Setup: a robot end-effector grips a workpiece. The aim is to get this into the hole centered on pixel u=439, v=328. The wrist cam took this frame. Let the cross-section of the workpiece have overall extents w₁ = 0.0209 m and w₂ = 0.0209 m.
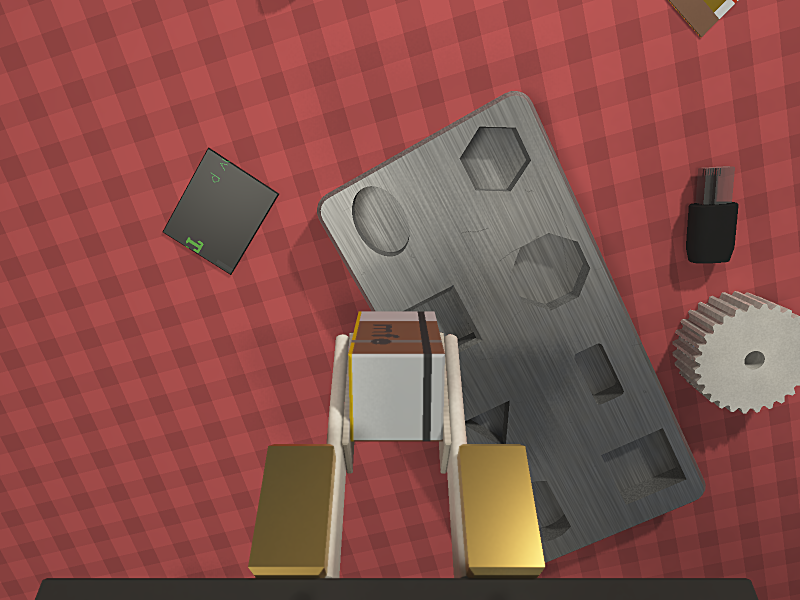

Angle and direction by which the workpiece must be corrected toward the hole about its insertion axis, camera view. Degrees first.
29° counterclockwise
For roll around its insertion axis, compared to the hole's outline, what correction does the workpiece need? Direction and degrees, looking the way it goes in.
Counterclockwise 29°
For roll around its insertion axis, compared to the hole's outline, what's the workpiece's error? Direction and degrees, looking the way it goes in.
Clockwise 29°
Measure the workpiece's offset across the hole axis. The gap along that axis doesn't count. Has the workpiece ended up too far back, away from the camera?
No
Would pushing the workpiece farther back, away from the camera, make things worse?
No
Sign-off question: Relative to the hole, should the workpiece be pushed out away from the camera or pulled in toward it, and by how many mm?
Out away from the camera, 21.4 mm
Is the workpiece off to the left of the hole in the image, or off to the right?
It's off to the left.
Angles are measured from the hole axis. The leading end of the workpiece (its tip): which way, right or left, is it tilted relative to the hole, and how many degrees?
Left, 2°
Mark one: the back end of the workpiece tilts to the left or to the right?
right
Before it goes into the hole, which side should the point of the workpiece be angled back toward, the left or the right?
It should be angled back toward the right.
